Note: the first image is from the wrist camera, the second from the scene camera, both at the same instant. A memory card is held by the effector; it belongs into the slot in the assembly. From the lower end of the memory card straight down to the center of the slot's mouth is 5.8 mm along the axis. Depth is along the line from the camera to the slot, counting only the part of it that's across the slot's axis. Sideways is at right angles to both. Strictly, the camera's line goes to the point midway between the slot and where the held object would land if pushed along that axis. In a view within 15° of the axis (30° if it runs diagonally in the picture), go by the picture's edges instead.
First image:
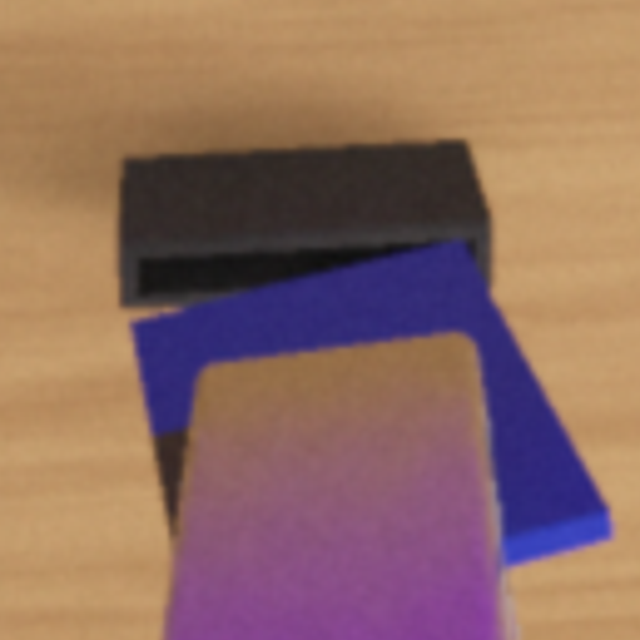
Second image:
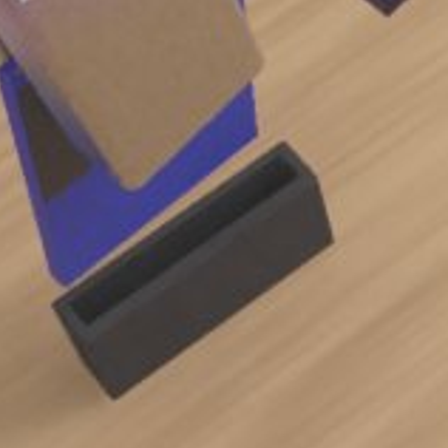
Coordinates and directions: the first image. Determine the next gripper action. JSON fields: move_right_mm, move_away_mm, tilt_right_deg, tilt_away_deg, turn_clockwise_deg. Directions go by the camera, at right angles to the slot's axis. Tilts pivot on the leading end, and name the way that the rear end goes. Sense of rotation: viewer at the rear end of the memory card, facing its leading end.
{"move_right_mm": 0.8, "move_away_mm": 1.6, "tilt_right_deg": -7, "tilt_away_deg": 0, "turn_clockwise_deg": 8}
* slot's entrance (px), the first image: [307, 267]
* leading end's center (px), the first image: [299, 291]
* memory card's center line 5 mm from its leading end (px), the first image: [312, 328]
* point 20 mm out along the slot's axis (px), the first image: [327, 427]
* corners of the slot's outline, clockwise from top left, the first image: [135, 258], [477, 239], [477, 277], [137, 297]
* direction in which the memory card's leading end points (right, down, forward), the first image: [-0.21, -0.30, 0.93]
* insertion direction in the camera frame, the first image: [-0.09, -0.32, 0.94]
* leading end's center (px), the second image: [156, 205]
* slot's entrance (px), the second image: [185, 238]
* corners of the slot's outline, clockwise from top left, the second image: [67, 303], [280, 153], [299, 175], [86, 326]
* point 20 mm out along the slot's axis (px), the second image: [143, 135]
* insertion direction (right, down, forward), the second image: [0.03, 0.45, 0.89]
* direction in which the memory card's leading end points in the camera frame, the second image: [-0.05, 0.53, 0.85]
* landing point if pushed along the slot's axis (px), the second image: [168, 233]
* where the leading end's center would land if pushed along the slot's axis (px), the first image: [294, 250]
